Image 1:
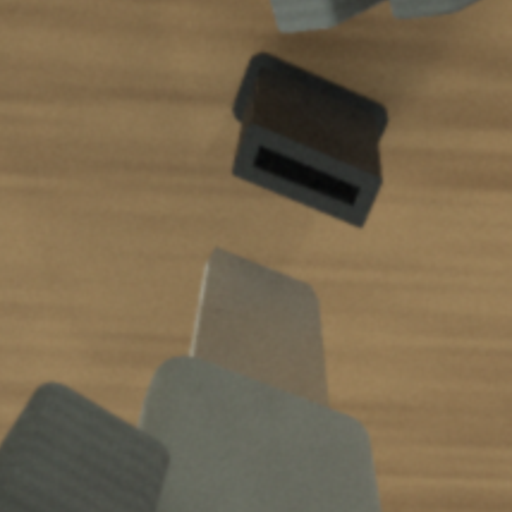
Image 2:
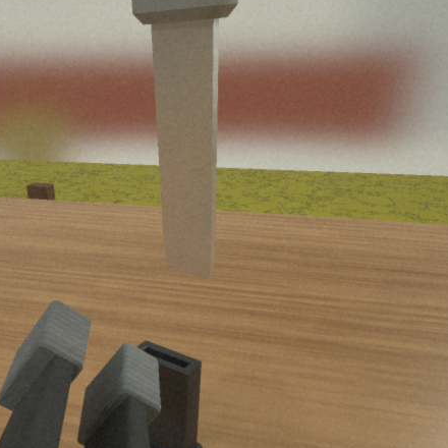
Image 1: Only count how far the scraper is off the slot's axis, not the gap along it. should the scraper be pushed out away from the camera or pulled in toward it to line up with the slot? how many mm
pulled in toward the camera, 5.4 mm

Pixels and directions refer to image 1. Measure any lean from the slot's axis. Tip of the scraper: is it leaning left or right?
Left.

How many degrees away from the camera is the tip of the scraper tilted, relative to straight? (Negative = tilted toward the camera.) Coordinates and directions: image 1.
6°

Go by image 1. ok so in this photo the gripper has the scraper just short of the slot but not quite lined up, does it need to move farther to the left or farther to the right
farther to the right

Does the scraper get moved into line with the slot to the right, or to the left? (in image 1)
right

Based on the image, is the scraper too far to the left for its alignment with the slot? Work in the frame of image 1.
Yes
